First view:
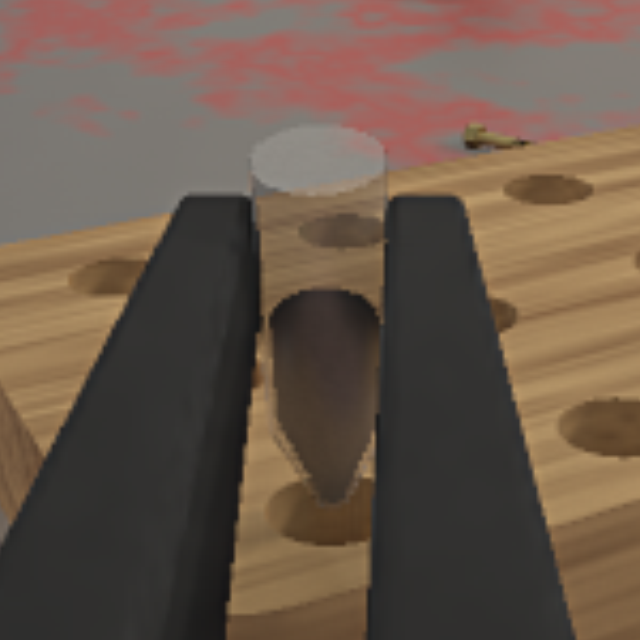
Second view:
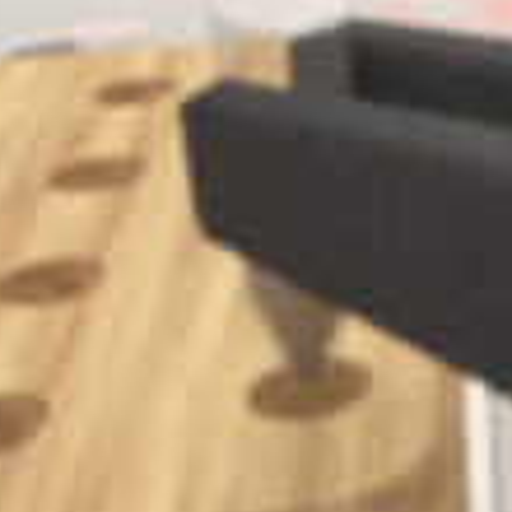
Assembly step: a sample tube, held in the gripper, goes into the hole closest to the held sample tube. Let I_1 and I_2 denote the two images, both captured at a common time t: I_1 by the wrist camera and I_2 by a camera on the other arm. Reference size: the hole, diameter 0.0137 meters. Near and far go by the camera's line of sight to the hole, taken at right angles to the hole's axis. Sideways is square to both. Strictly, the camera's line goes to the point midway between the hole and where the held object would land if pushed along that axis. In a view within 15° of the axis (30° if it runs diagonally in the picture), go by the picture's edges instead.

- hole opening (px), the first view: (333, 508)
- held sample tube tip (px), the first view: (332, 500)
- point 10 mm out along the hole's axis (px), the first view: (329, 419)
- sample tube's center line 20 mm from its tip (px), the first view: (325, 337)
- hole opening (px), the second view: (310, 387)
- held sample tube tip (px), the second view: (306, 381)
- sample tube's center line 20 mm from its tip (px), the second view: (292, 206)
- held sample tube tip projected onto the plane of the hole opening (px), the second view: (308, 388)
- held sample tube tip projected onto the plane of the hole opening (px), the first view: (333, 507)
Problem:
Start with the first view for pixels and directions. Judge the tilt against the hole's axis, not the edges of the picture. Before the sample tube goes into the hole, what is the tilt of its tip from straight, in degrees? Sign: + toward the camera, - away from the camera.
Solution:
-11.9°
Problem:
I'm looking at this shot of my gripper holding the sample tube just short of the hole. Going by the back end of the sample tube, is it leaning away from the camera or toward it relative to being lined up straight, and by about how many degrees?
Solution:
Toward the camera, 11.9°
